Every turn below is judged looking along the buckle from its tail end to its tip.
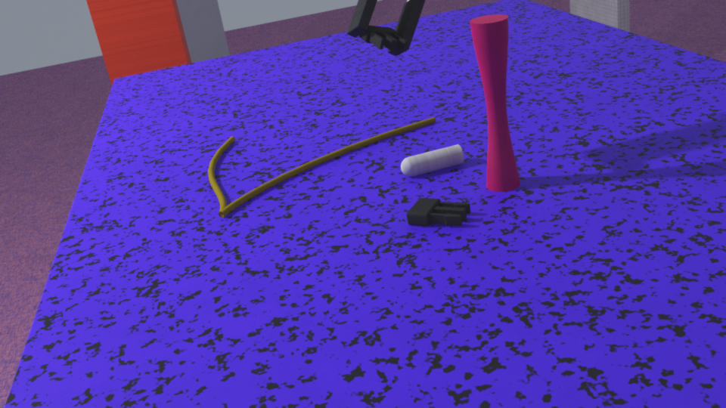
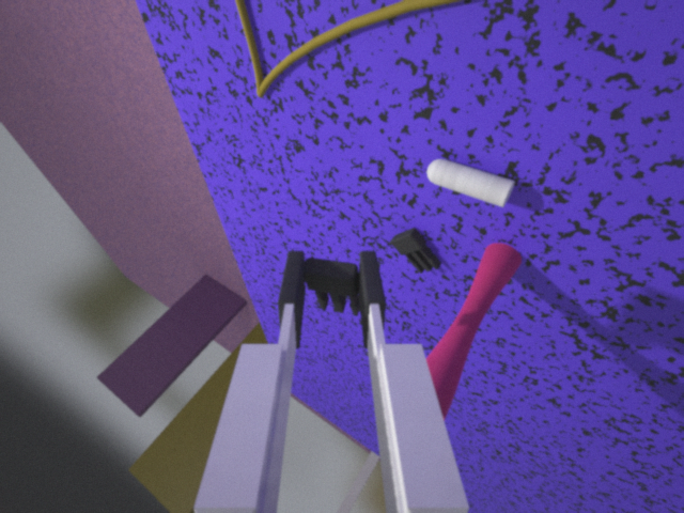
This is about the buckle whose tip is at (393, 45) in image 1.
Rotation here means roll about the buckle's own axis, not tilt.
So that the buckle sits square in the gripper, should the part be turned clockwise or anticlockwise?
Anticlockwise
